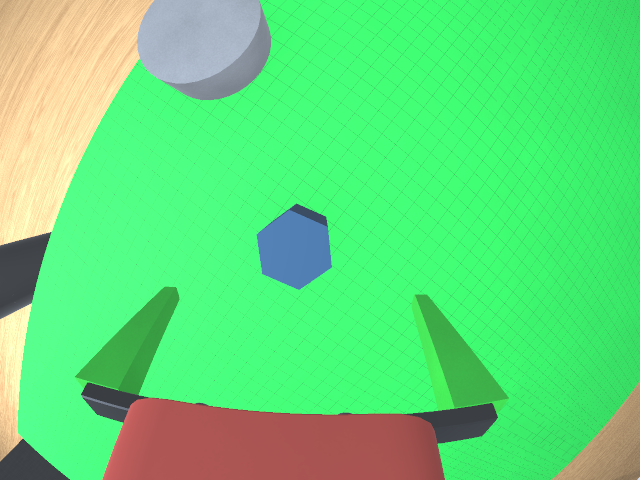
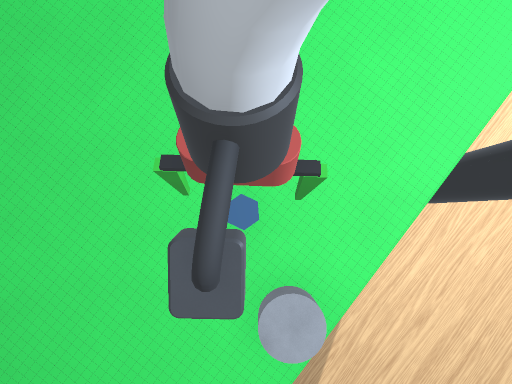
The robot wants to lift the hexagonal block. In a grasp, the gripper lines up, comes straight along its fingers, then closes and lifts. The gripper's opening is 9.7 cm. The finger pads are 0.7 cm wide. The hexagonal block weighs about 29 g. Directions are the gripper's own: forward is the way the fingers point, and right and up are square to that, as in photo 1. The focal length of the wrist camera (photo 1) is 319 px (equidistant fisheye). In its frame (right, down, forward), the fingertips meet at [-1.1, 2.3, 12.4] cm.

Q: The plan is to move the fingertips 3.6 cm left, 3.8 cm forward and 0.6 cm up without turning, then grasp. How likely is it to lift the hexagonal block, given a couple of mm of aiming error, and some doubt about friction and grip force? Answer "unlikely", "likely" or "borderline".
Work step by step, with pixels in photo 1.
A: Open fingertips: [143, 233] and [324, 237]
Their height above the table: 2.1 cm
Way in: a finger hits the hexagonal block at [331, 267].
Answer: unlikely

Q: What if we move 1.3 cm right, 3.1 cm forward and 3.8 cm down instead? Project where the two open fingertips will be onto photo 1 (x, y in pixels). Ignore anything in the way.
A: [234, 311] and [408, 314]
